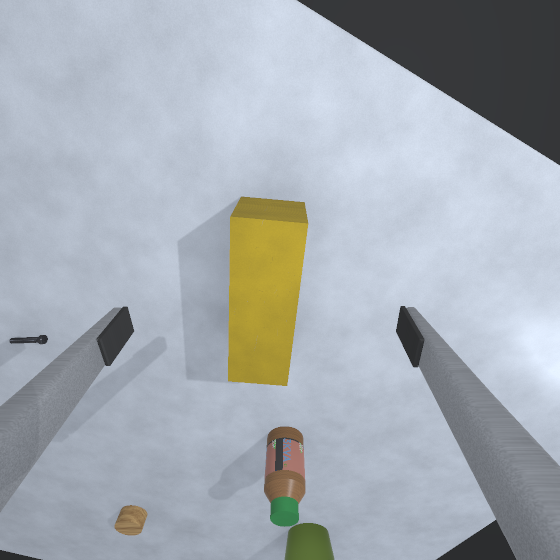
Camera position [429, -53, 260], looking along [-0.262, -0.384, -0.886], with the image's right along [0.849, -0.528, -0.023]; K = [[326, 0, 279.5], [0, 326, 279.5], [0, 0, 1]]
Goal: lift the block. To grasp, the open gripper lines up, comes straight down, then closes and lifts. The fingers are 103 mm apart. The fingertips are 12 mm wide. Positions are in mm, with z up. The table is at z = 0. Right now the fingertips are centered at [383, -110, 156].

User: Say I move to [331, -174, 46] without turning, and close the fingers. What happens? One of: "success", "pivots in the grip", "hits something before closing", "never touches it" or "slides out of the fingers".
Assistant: success

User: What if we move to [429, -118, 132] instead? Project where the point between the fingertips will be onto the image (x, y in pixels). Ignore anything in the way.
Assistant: [368, 253]

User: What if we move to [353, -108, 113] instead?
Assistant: [218, 295]

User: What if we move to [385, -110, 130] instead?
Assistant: [270, 284]

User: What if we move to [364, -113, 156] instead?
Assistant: [227, 345]
